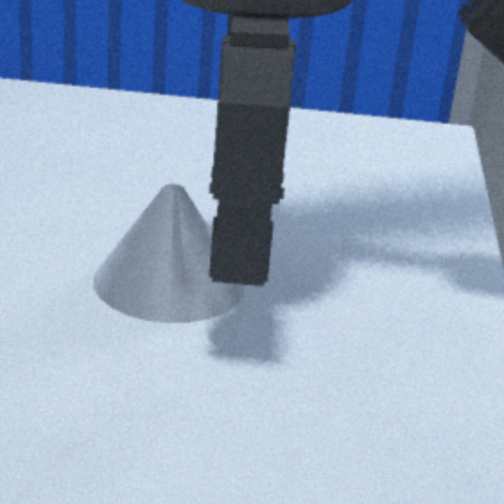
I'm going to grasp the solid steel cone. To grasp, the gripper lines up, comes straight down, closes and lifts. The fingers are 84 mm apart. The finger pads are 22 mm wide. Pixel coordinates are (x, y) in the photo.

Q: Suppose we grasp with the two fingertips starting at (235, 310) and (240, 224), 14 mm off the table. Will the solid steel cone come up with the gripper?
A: No
